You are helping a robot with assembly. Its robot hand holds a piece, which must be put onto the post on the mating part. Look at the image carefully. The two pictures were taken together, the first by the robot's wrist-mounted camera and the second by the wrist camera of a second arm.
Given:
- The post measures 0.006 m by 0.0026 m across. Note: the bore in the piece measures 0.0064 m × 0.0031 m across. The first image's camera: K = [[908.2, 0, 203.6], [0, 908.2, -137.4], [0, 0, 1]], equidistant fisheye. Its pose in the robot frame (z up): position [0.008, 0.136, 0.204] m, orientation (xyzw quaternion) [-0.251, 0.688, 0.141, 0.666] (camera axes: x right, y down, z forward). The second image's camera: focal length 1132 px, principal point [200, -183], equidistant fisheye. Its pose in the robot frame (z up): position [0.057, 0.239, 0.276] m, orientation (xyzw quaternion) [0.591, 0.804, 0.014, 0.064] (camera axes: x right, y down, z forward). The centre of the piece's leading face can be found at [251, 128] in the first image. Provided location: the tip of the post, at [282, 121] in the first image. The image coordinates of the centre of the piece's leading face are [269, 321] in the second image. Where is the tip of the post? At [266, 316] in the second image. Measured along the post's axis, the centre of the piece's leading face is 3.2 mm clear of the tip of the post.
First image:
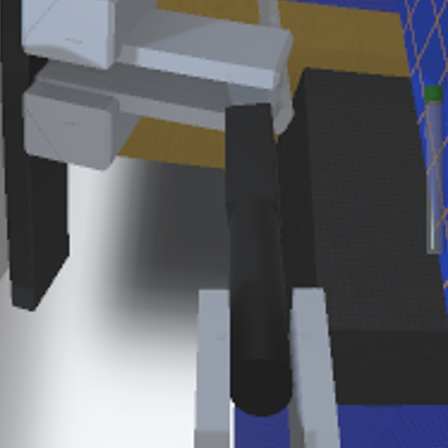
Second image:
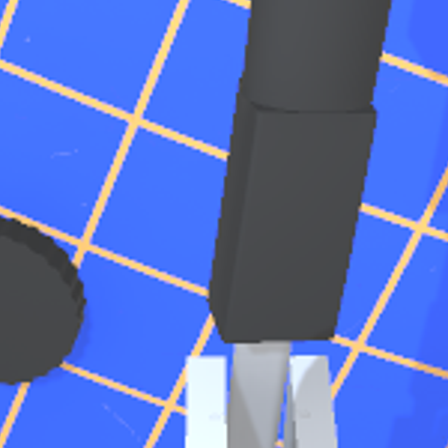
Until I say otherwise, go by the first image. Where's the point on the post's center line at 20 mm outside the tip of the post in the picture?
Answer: [291, 193]
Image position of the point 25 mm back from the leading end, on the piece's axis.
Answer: [254, 228]
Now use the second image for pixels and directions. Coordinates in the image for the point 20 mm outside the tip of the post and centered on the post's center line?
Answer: [287, 145]
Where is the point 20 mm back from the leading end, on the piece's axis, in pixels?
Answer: [300, 141]
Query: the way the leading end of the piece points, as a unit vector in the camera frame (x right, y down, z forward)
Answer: [-0.12, 0.98, 0.14]
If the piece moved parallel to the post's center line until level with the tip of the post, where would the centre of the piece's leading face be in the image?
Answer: [265, 347]
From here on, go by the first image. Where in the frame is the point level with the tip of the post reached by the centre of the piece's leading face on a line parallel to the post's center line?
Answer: [250, 118]
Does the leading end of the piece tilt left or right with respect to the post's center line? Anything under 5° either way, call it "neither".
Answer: neither
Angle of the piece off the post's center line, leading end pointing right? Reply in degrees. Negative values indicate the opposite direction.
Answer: 1
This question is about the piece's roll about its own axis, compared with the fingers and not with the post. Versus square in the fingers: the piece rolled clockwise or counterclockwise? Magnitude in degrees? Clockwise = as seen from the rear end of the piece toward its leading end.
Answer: 7° counterclockwise
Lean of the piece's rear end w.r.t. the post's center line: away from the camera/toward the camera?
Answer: away
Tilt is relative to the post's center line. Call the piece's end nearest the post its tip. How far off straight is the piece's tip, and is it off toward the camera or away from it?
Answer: 2°, toward the camera
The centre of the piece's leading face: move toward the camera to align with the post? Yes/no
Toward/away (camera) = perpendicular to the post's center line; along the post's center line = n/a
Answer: no
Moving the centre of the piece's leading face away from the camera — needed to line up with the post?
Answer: yes
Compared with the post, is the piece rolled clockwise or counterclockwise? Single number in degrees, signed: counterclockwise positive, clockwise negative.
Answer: 29
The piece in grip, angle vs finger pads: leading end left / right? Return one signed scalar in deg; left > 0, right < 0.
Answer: 0
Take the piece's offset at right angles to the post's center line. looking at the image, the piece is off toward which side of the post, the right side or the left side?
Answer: the left side
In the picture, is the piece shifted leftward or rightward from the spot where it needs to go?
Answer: It's shifted leftward.
